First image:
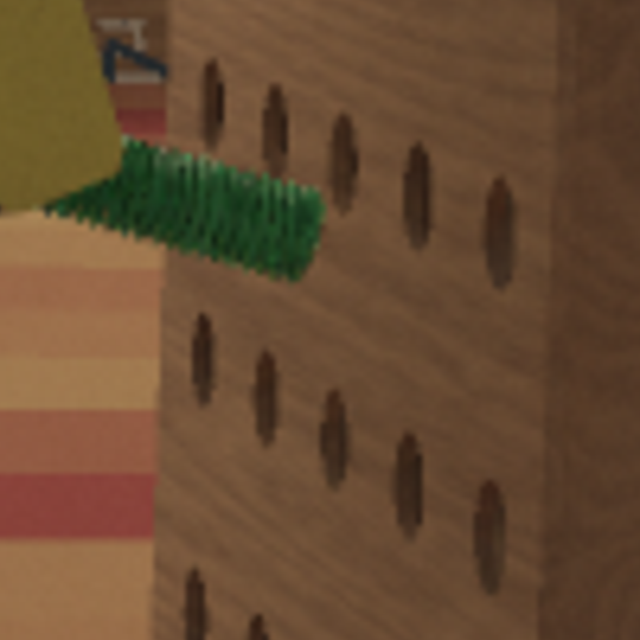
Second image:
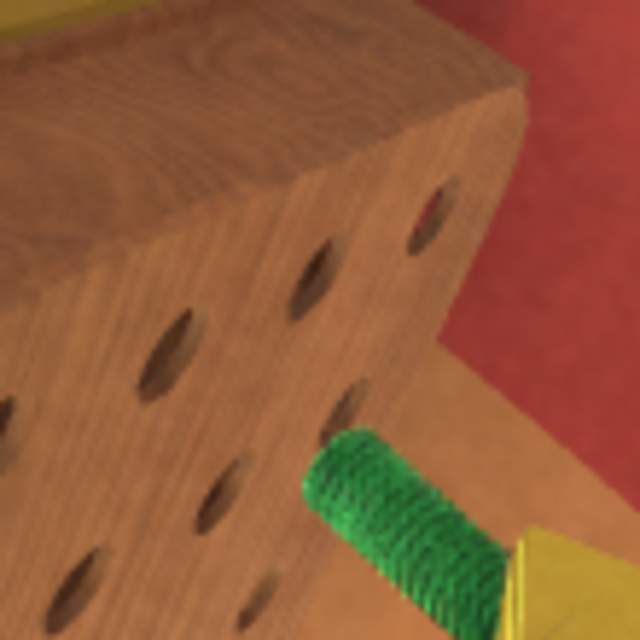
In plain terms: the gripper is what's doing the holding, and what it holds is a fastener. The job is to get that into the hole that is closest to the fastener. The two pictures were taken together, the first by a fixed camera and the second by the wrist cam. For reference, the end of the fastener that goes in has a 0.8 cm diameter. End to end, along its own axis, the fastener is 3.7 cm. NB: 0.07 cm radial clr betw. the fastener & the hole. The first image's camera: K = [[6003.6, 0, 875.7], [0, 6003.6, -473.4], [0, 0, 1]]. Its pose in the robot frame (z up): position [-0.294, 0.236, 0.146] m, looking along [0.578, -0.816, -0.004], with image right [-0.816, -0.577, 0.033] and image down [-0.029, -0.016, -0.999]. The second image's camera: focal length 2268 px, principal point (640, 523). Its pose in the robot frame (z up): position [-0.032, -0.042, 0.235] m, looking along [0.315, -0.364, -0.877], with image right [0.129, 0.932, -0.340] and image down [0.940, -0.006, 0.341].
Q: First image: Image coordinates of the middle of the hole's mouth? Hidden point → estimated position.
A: (500, 233)

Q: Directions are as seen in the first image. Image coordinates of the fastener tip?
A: (307, 238)

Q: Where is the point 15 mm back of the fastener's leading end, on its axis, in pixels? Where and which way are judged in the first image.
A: (130, 187)

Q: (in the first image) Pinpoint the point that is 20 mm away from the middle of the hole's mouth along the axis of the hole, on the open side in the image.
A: (257, 236)

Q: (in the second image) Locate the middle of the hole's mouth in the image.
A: (174, 353)

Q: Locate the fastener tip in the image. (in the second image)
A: (337, 465)

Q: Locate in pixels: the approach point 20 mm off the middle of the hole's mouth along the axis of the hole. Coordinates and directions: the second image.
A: (384, 488)

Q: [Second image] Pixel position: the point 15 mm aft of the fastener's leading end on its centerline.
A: (468, 583)

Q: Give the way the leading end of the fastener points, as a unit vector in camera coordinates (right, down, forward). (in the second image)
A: [-0.71, -0.61, 0.36]

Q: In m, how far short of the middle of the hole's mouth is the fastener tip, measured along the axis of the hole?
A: 0.0158 m

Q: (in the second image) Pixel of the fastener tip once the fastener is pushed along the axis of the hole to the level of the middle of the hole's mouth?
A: (173, 359)

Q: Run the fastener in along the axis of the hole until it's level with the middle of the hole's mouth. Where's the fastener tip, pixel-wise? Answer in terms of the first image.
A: (497, 236)

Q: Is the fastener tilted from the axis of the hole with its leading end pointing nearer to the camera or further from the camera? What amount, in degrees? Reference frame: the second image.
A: Further, 14°

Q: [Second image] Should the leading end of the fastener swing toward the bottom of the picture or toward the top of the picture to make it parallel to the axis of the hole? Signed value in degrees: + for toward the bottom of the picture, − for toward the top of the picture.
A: 8

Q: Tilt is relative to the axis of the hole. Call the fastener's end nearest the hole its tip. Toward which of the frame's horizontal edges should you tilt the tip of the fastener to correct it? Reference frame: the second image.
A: Toward the bottom edge
